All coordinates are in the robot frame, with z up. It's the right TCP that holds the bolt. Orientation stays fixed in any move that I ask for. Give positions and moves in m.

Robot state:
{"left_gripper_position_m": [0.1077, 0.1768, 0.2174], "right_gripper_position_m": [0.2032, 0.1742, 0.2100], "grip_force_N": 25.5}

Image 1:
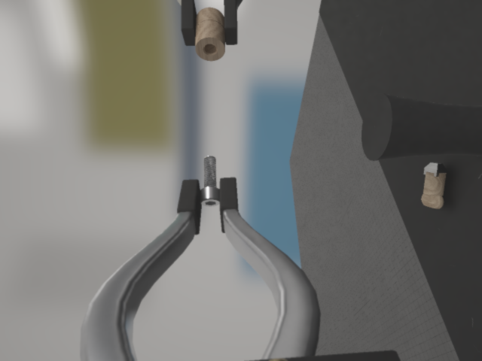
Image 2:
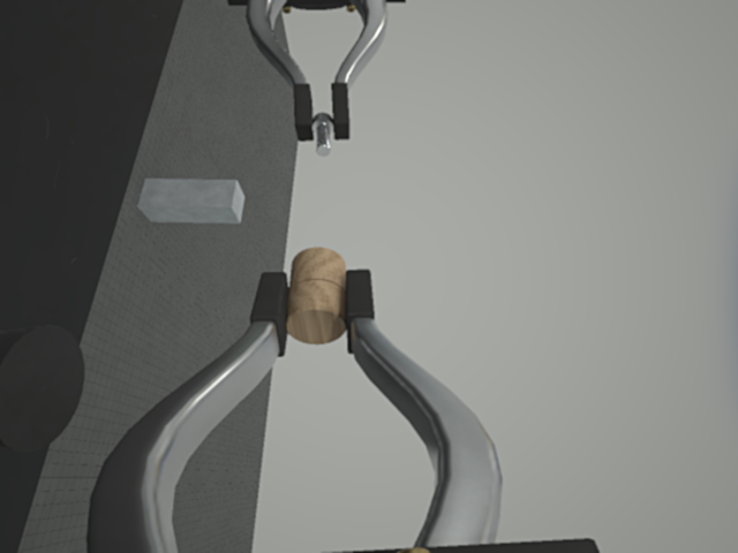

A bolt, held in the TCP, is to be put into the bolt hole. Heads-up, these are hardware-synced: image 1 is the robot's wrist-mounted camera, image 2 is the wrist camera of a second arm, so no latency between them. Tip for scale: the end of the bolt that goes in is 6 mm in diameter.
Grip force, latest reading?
25.5 N
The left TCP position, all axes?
[0.1077, 0.1768, 0.2174]
